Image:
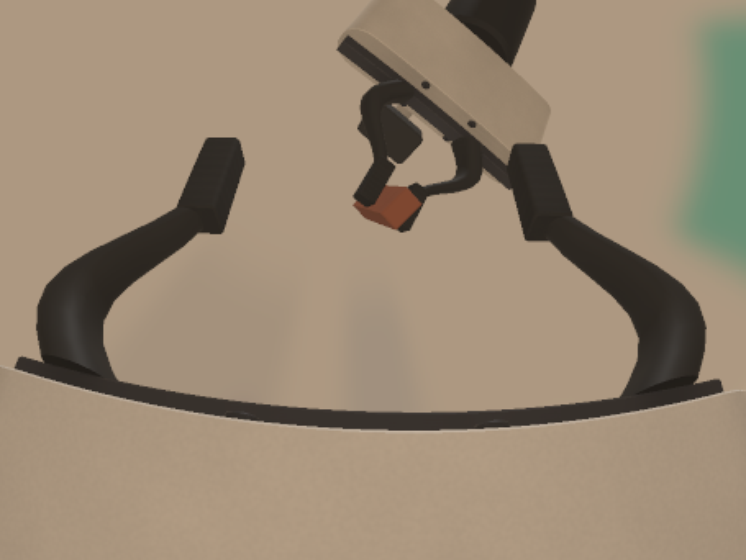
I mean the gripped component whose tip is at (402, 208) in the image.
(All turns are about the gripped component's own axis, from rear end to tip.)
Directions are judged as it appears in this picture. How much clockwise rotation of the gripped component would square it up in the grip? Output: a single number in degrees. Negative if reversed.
-10
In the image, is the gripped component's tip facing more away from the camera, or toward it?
toward
